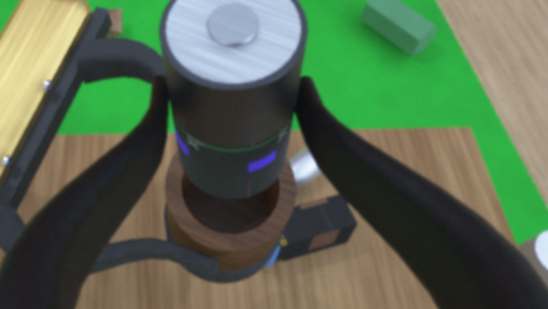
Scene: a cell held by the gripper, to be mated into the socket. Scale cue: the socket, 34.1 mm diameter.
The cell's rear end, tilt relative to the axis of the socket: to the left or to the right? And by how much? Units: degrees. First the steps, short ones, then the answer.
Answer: Tip at (232, 148)
50 mm back along its center line: (232, 54)
If it were straight, that would be at (246, 71)
The difference has a component of 16.7 px to the left
At about 4.27 px/mm, that's 16.7 / 4.27 = 3.9 mm
Its rear end leans asin(3.9 / 50) = 4° that way, so its tip points to the right
Answer: Left, 4 deg
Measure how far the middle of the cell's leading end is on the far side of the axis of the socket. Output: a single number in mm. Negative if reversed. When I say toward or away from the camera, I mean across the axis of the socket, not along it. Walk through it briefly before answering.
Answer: Tip at (232, 148), socket at (230, 185)
Gap along the axis ≈ 30.0 mm
Pushed straight in, it lands at (226, 180)
Its miss has a component of 4.8 px further from the camera
Scale that way ≈ 2.74 px/mm
Offset = 4.8 / 2.74 = 1.8 mm
Answer: +1.8
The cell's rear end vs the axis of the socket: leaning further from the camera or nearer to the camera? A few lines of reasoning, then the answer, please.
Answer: If it were straight, the cell would be seen about 22° from end-on
It's seen about 26° from end-on
Its rear end leans 26 - 22 = 4° further from the camera, so its tip points nearer to the camera
Answer: Further
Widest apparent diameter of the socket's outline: 99 px
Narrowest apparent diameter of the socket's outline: 93 px
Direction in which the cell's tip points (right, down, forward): [0.06, 0.48, 0.88]
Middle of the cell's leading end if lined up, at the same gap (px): (236, 155)
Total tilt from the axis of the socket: 6 deg
